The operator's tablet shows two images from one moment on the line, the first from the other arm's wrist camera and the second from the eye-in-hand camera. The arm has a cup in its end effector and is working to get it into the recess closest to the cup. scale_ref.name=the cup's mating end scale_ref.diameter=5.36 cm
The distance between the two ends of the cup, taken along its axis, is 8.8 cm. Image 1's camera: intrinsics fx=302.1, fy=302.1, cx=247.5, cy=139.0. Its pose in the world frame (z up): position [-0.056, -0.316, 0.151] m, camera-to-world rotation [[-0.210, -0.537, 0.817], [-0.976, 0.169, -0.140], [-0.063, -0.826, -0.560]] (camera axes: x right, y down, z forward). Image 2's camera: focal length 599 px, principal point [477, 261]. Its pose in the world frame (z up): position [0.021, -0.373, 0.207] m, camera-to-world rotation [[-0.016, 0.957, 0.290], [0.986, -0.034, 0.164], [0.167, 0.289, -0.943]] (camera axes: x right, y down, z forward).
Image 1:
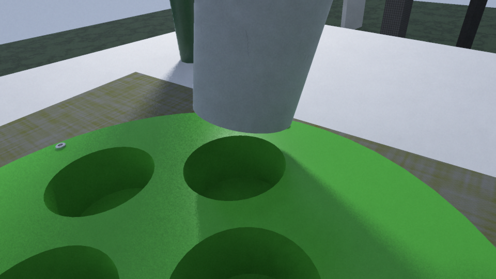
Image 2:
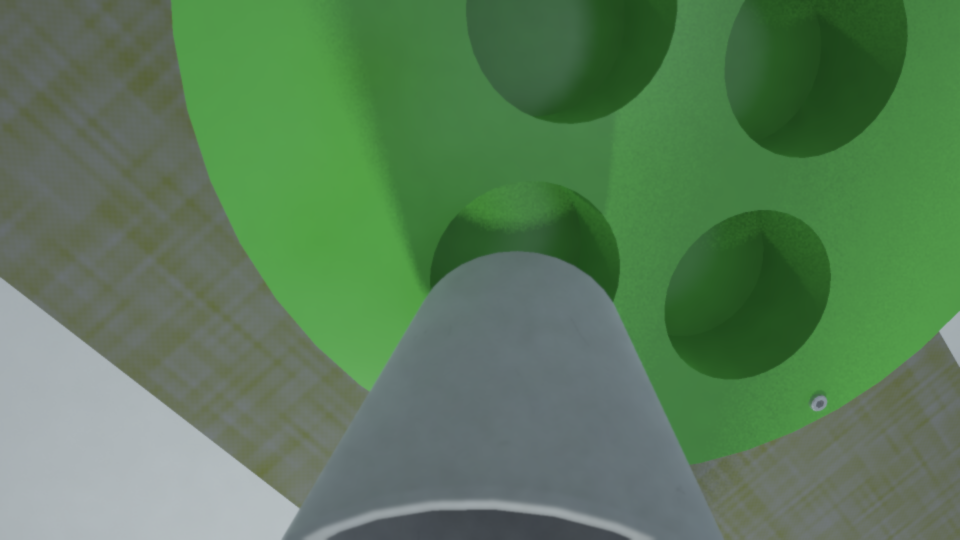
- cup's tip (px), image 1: [242, 111]
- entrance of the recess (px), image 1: [234, 163]
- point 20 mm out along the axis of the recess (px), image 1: [231, 133]
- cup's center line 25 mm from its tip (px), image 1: [250, 65]
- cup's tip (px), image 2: [517, 350]
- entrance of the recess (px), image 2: [527, 278]
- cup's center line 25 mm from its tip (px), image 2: [514, 409]
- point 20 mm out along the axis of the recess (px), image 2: [546, 302]
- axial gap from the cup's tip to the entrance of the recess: 26 mm
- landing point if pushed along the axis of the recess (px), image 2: [496, 312]
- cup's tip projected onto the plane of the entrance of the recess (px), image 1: [246, 150]
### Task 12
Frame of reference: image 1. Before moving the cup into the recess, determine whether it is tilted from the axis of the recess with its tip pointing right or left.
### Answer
left
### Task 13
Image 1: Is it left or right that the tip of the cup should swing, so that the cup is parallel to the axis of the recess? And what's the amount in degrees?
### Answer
13.8° right
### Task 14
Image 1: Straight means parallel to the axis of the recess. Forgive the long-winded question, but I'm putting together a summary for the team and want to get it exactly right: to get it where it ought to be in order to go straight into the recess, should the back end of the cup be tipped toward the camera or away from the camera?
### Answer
Toward
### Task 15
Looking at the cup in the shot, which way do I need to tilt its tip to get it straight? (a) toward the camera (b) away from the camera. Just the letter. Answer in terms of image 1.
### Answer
b
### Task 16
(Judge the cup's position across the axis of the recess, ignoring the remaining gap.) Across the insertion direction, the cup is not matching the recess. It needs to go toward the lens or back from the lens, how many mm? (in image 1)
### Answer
Toward the lens, 11 mm.
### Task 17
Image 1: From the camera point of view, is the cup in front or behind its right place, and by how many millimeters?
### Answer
Behind, 11 mm
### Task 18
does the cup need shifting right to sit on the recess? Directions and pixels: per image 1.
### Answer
no
